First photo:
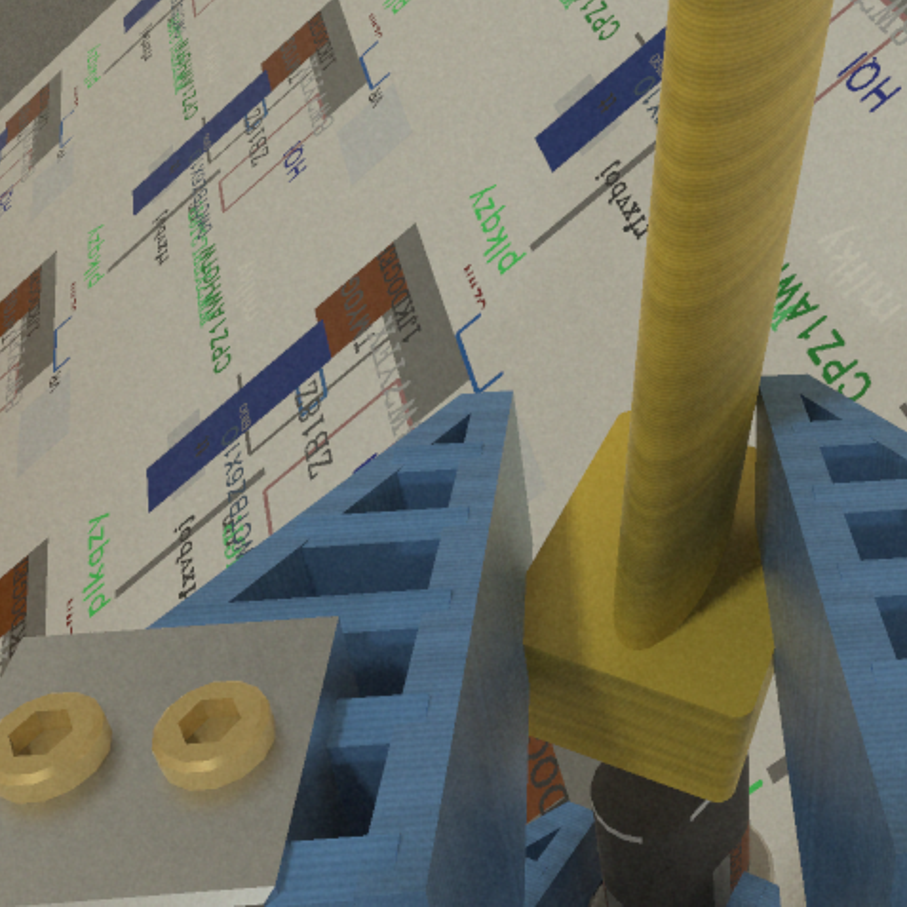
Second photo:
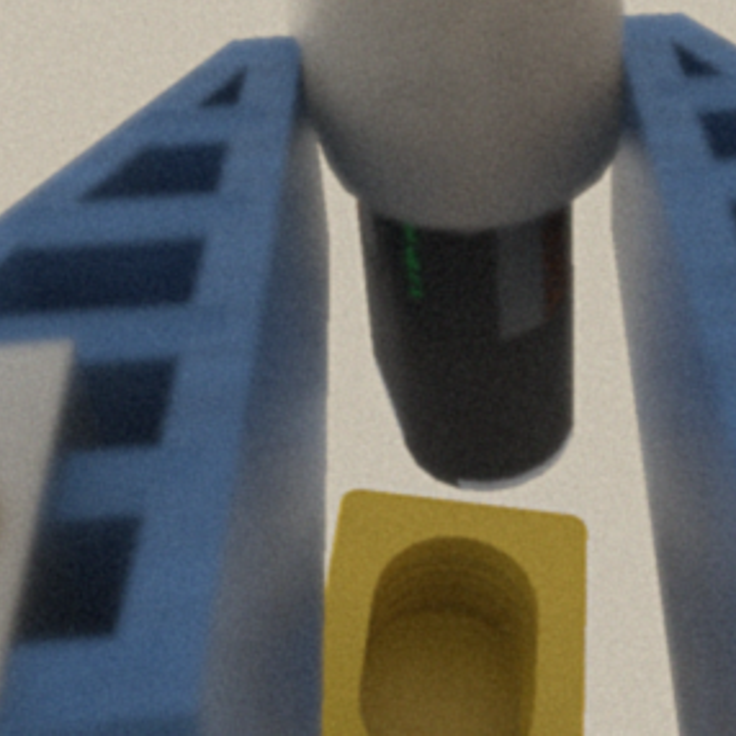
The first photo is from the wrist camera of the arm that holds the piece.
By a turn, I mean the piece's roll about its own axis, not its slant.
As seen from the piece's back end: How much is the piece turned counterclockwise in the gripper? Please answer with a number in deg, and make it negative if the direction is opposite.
-23
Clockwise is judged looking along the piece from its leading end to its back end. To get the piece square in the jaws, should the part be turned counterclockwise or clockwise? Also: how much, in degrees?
23° clockwise
